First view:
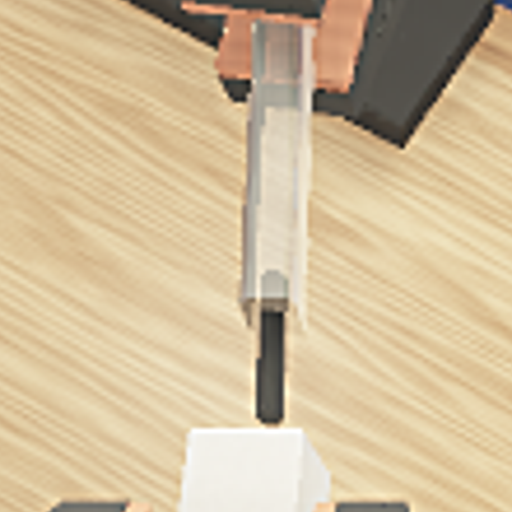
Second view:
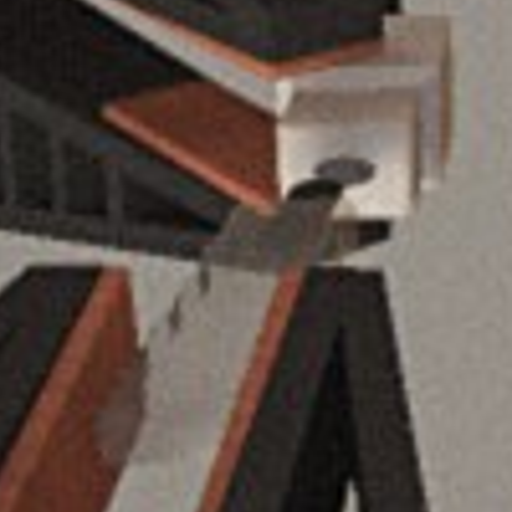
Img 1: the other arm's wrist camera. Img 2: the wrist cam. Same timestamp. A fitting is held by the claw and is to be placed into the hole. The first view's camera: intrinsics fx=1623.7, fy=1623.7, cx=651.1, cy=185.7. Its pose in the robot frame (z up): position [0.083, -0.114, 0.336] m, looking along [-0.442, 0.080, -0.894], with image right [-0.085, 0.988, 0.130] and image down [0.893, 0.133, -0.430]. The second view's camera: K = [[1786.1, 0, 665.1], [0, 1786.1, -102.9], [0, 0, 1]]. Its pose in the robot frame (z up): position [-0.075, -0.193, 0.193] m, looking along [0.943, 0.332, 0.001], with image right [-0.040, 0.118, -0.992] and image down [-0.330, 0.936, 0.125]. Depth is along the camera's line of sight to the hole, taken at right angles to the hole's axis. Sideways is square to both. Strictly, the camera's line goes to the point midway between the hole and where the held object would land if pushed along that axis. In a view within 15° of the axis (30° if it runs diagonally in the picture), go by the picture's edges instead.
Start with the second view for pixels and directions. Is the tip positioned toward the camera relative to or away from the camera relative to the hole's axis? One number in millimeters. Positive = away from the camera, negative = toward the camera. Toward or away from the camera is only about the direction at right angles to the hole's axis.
1.3
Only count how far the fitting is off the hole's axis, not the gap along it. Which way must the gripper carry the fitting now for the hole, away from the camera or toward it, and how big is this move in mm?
Toward the camera, 1.3 mm.
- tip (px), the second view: [316, 189]
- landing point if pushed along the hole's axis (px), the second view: [320, 181]
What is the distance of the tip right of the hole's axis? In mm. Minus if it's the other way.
-1.7
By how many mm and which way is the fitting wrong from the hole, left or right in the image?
1.7 mm left
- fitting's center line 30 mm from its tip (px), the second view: [213, 365]
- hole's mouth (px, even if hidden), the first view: [263, 449]
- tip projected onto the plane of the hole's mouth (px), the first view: [266, 440]
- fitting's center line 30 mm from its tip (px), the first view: [283, 41]
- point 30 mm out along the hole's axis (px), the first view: [303, 83]
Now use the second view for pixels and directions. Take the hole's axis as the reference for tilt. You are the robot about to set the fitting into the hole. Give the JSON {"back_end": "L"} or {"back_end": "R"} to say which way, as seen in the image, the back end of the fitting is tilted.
{"back_end": "L"}
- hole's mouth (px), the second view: [345, 172]
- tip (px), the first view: [269, 418]
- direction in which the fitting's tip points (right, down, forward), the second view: [0.02, -0.20, 0.98]
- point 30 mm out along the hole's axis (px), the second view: [282, 365]
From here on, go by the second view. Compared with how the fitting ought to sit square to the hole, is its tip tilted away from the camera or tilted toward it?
Away from the camera
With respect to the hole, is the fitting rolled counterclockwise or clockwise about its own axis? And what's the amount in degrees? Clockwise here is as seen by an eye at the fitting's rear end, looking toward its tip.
counterclockwise, 5°
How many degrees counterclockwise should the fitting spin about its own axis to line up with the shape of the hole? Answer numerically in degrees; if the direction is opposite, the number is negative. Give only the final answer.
-5
